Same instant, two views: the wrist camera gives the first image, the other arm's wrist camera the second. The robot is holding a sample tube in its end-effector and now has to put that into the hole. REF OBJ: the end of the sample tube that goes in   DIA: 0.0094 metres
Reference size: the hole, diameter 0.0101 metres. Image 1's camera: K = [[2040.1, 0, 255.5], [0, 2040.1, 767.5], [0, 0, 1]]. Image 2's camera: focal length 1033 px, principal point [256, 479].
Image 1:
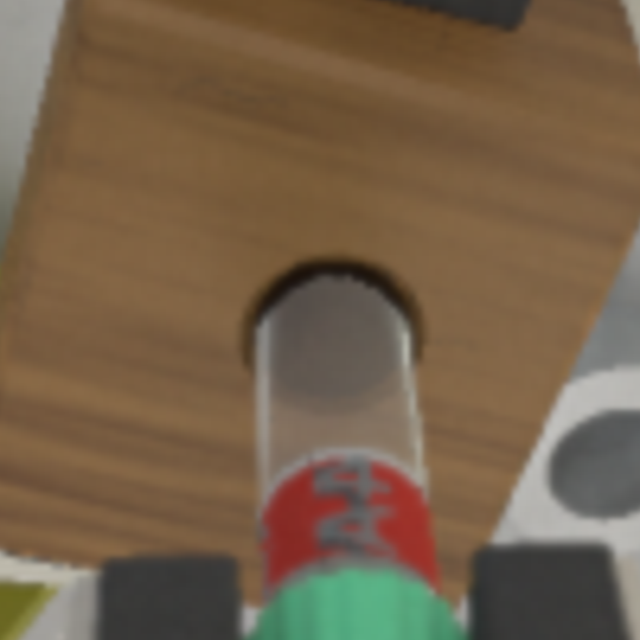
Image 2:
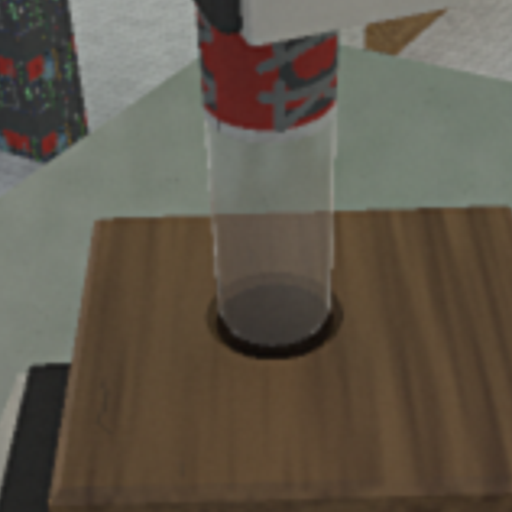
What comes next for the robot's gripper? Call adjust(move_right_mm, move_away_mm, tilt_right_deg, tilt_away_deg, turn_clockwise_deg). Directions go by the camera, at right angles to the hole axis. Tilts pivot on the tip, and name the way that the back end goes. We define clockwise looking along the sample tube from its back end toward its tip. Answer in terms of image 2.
adjust(0.0, 0.0, 0, 0, 0)
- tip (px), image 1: [332, 338]
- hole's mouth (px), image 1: [332, 337]
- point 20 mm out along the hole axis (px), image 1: [346, 529]
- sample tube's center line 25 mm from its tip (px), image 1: [350, 587]
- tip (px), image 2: [274, 312]
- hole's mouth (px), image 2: [274, 314]
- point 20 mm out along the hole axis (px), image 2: [269, 93]
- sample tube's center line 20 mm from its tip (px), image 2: [269, 91]
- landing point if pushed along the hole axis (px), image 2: [274, 314]
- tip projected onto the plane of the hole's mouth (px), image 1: [332, 337]
